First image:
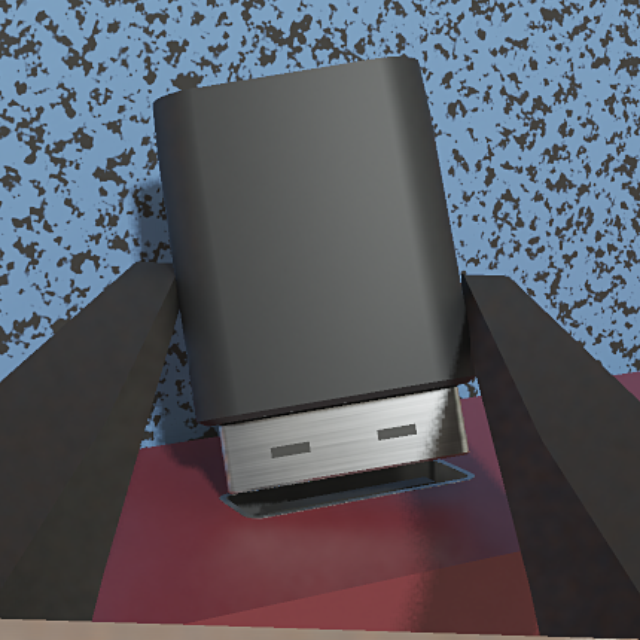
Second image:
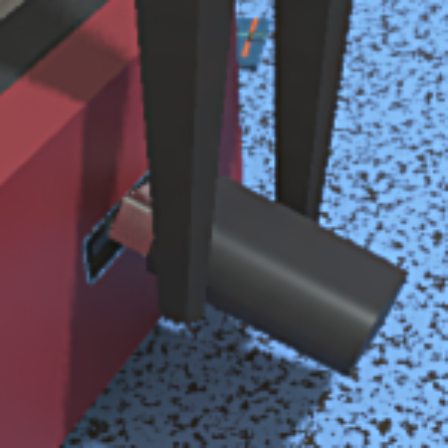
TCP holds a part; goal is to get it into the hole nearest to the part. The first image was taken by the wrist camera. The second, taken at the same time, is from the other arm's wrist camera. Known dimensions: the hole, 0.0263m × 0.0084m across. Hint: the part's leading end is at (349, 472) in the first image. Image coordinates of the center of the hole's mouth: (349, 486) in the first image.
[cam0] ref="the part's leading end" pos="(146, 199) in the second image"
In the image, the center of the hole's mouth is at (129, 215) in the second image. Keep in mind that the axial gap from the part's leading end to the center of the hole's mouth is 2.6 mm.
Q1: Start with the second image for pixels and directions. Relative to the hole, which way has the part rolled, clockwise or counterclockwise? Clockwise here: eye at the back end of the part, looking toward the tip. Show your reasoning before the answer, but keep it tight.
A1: Across its tip, its midline runs from (138, 219) to (154, 178)
Matched to the hole, that would run from (142, 215) to (150, 183)
So it's rolled about 26° clockwise
So: Clockwise
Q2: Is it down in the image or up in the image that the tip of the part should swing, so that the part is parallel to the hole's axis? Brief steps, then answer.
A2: Tip at (146, 199)
30 mm back along its center line: (307, 284)
If it were straight, that would be at (313, 248)
The difference has a component of 36.6 px down in the image
At about 6.36 px/mm, that's 36.6 / 6.36 = 5.8 mm
Its back end leans asin(5.8 / 30) = 11° that way, so its tip points up in the image
So: Down
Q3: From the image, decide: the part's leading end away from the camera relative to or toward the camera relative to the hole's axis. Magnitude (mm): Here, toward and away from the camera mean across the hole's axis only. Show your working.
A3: The second image: tip at (146, 199), hole at (129, 215)
The first image: tip at (349, 472), hole at (349, 486)
Let g be the gap along the axis, d the offset away from the second image's camera, and s the offset downward in the second image
s ≈ -3.4 mm
In the second image it looks 1.8 mm out along the axis: 0.89 g + 0.45 d = 1.8
In the first image it looks 0.1 mm across the axis (right is positive): -0.96 d + 0.29 s = 0.1
Solving: g = 2.6 mm, d = -1.1 mm
So: Toward, 1.1 mm
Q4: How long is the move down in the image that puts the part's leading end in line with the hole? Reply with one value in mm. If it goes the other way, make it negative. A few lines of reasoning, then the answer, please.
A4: Tip at (146, 199), hole at (129, 215)
Gap along the axis ≈ 2.6 mm
Pushed straight in, it lands at (132, 195)
Its miss has a component of 20.5 px up in the image
Scale that way ≈ 6.06 px/mm
Offset = 20.5 / 6.06 = 3.4 mm
So: 3.4
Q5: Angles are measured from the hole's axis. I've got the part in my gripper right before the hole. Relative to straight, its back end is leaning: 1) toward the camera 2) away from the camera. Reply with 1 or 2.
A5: 2
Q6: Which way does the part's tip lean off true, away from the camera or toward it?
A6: Toward
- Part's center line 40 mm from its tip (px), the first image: (290, 112)
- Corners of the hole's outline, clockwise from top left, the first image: (223, 496), (433, 459), (471, 477), (253, 517)
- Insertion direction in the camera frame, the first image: [0.03, 1.00, 0.08]
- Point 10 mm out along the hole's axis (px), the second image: (182, 231)
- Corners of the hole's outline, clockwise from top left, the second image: (167, 152), (171, 191), (90, 283), (84, 243)
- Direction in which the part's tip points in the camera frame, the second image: [-0.87, -0.46, 0.17]
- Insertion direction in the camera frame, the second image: [-0.89, -0.26, 0.37]
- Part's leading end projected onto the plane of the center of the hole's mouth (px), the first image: (350, 496)
